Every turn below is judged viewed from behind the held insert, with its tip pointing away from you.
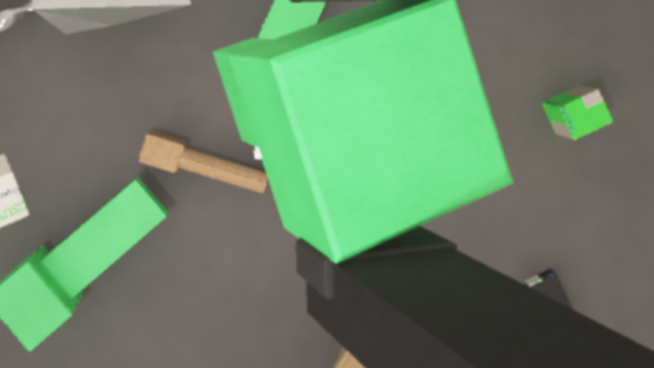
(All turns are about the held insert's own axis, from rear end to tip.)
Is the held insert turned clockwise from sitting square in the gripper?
No
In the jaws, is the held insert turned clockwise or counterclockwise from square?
Counterclockwise
